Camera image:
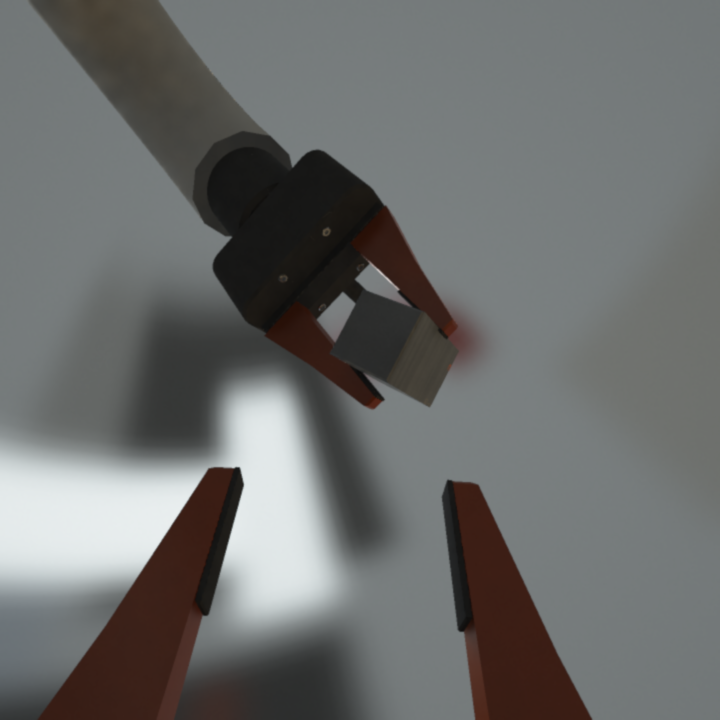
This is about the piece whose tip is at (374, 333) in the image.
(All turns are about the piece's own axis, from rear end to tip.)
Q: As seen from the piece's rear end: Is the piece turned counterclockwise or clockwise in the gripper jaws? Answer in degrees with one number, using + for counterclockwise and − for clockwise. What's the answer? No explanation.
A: -20
